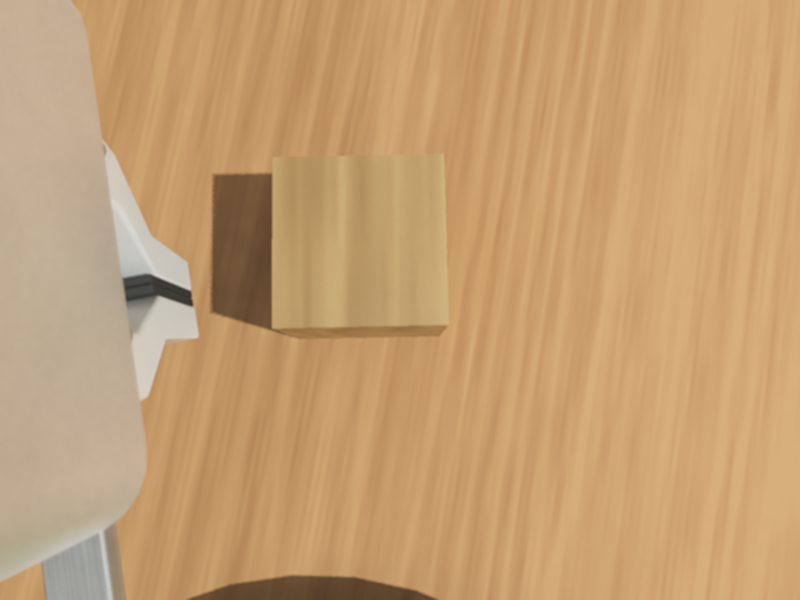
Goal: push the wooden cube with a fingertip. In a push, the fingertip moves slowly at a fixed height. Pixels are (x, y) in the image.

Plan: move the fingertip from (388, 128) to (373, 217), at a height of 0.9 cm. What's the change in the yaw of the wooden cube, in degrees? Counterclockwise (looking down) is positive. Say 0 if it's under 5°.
0
